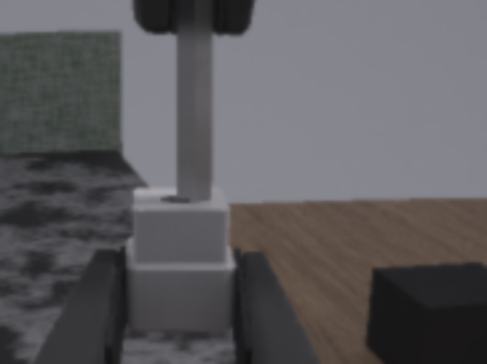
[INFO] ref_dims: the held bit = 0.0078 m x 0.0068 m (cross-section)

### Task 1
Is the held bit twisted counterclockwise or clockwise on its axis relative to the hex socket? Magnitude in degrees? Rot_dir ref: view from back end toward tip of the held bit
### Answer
Unclear from this view: probably between 11° clockwise and 21° counterclockwise. I'd look again from closer, or from another side.
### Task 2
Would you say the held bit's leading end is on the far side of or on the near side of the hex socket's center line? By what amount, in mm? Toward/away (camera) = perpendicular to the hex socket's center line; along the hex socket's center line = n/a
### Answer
Unclear from this view: somewhere between 5.0 mm to the near side and 6.0 mm to the far side. A closer look or another angle would help.
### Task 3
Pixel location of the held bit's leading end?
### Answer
(194, 198)
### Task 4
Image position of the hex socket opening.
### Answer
(179, 199)
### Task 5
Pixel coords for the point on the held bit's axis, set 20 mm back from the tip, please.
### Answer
(194, 97)
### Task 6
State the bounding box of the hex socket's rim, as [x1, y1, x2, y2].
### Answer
[160, 194, 198, 203]
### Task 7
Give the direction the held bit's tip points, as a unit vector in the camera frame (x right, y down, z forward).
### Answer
[0.00, 0.93, 0.38]
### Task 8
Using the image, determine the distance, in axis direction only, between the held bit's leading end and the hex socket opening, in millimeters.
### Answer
0.3
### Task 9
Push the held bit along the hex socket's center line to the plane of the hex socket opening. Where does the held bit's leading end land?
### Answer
(194, 199)
